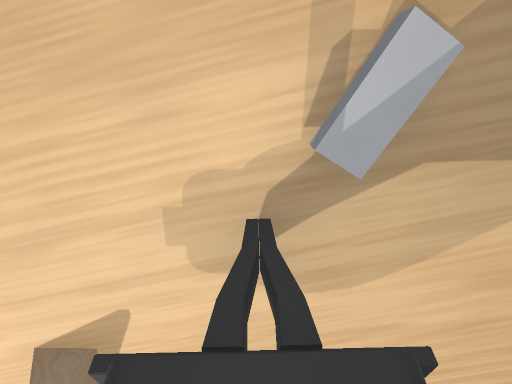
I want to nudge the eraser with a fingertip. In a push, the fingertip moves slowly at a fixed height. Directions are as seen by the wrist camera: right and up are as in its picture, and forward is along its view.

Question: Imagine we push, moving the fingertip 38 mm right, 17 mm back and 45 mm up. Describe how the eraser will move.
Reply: It slides along with almost no turn.
